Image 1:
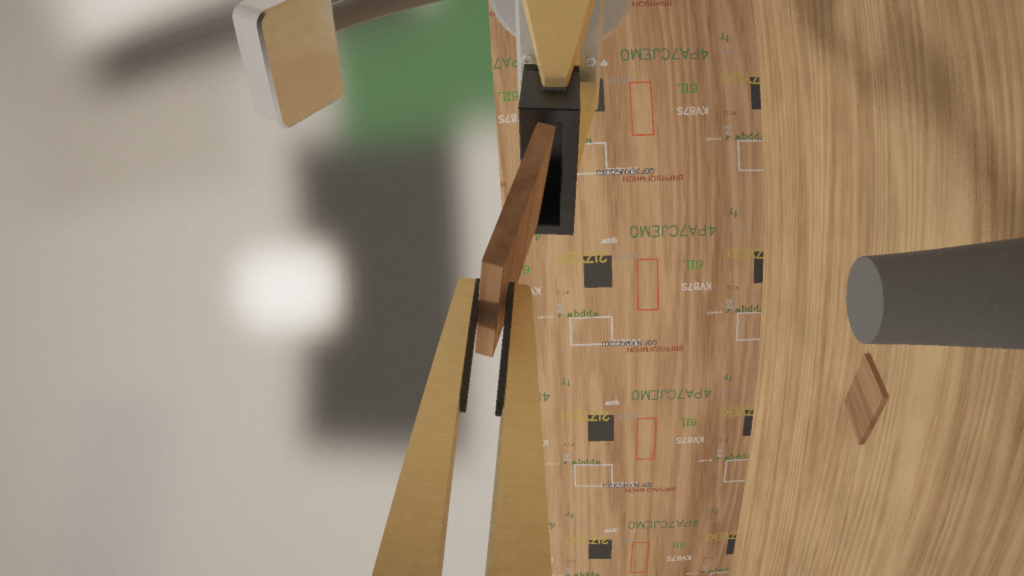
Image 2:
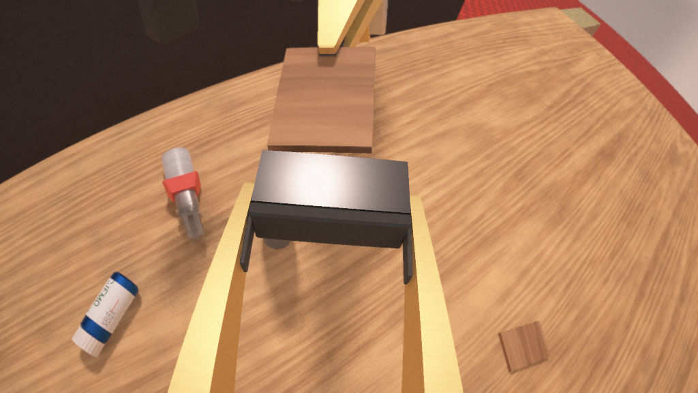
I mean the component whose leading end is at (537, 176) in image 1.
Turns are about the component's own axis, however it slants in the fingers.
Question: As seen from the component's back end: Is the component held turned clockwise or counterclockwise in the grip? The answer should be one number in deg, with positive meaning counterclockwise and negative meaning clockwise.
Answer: 0
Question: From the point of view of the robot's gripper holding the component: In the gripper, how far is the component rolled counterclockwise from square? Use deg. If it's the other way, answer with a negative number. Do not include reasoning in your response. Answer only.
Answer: 0
